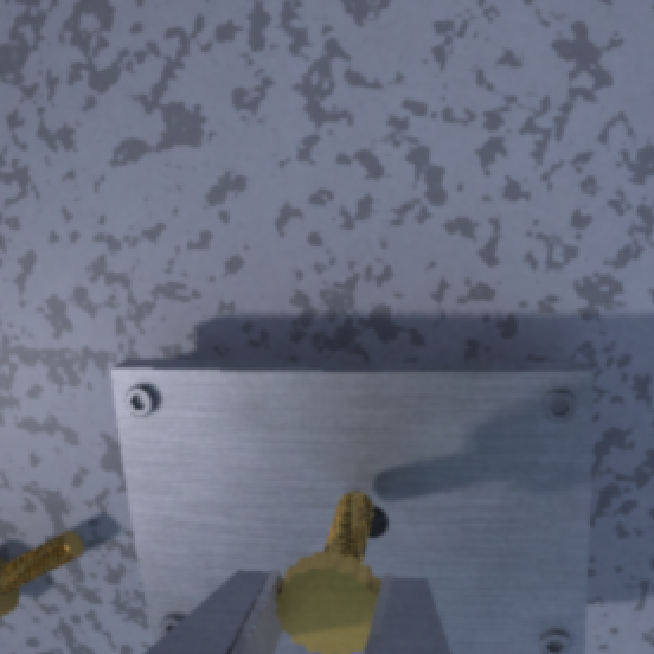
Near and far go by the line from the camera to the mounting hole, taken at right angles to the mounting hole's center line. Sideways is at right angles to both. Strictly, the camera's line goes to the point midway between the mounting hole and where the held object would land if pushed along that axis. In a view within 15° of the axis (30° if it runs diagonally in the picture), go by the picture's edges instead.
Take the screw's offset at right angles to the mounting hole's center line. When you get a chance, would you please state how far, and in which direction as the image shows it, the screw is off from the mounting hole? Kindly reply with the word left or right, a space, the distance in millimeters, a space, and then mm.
left 3.1 mm
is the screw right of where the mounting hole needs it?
no
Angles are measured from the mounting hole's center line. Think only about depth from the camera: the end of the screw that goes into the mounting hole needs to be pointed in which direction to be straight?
Away from the camera
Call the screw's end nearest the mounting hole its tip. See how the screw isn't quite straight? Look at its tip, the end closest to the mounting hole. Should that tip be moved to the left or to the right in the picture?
Right
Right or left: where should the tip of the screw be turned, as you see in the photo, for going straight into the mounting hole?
right
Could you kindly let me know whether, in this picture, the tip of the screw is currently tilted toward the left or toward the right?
The tip is tilted toward the left.
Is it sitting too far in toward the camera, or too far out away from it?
Too far in toward the camera
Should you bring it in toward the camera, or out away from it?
Out away from it
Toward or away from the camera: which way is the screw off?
Toward the camera
